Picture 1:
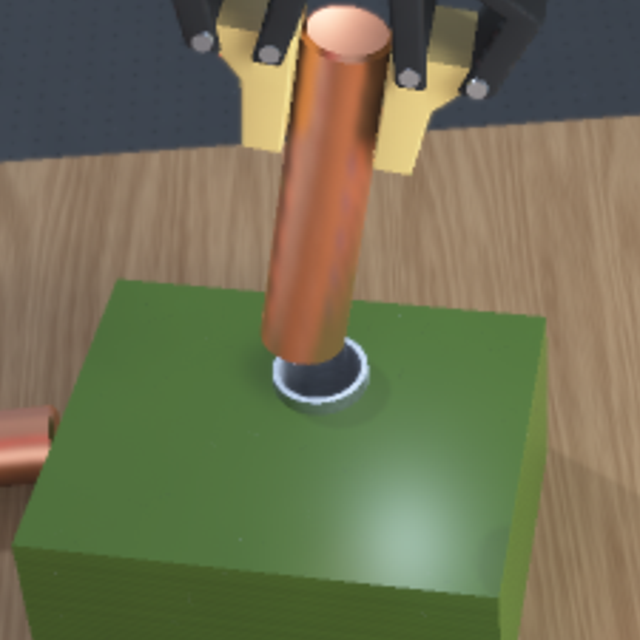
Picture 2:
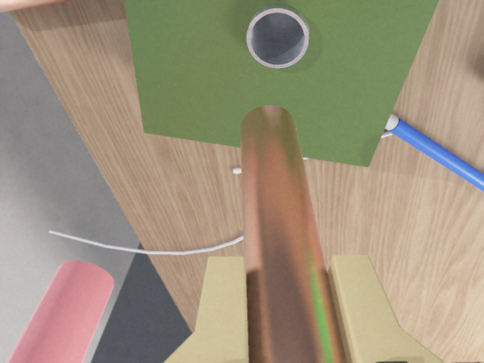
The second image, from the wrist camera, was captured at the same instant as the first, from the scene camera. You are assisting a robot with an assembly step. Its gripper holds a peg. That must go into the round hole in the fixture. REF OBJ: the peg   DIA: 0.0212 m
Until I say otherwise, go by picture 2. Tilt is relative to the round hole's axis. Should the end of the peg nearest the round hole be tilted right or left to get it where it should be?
right

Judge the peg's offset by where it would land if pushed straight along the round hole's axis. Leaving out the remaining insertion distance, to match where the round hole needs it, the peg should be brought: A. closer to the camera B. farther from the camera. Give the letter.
A

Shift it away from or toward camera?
Toward

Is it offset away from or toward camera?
Away

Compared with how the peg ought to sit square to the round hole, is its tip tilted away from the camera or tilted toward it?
Away from the camera

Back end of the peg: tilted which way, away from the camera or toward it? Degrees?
Toward the camera, 4°

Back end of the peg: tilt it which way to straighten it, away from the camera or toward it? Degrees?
Away from the camera, 4°
